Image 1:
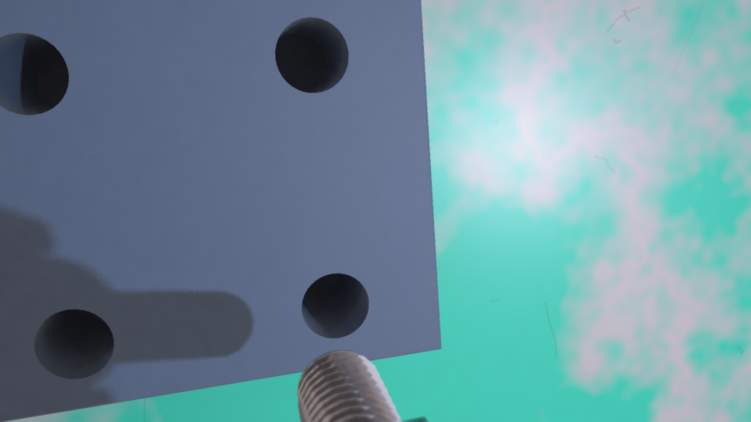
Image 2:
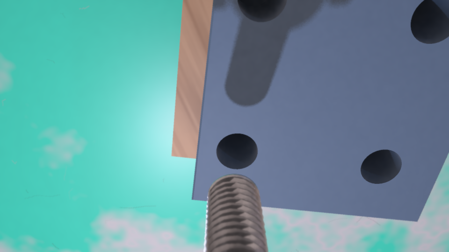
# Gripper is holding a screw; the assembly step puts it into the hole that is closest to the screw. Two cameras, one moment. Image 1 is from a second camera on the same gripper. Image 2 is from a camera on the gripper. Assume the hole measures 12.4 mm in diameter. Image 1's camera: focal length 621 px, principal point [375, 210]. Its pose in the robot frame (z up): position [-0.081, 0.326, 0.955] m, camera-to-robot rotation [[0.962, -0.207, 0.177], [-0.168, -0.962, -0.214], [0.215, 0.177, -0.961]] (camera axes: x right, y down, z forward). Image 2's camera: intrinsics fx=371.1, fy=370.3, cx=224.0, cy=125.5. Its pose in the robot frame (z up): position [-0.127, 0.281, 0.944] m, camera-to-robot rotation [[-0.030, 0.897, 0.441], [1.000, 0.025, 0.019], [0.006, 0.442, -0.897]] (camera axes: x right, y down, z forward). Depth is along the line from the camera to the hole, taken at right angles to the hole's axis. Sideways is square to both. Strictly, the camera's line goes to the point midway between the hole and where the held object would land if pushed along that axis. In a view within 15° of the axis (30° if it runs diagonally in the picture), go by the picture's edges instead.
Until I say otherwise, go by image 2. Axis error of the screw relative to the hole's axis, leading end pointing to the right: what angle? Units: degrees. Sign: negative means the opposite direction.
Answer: 0

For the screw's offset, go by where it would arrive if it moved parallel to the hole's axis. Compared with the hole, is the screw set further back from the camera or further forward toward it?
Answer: Further forward
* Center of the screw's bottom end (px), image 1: [338, 387]
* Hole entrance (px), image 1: [335, 306]
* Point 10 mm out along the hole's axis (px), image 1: [344, 325]
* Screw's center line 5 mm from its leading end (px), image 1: [343, 405]
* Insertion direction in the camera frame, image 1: [-0.21, -0.18, 0.96]
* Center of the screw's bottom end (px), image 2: [233, 194]
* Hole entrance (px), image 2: [237, 151]
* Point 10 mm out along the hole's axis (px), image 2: [238, 170]
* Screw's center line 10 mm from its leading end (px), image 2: [234, 223]
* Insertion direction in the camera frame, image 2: [-0.01, -0.44, 0.90]
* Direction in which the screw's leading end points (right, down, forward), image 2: [-0.01, -0.43, 0.90]
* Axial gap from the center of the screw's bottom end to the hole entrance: 26.6 mm
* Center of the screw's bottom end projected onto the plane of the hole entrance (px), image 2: [230, 139]
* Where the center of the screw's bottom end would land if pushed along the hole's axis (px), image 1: [315, 321]
